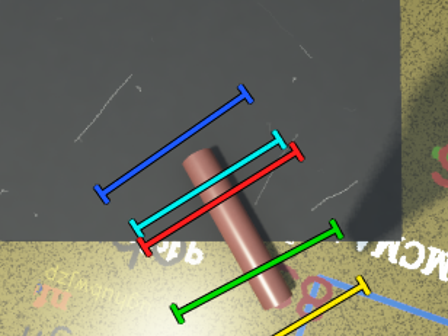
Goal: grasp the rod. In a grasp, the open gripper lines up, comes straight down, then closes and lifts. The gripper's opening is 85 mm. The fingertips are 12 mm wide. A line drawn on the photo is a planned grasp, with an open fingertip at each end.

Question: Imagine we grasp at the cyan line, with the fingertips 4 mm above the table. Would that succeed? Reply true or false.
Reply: true
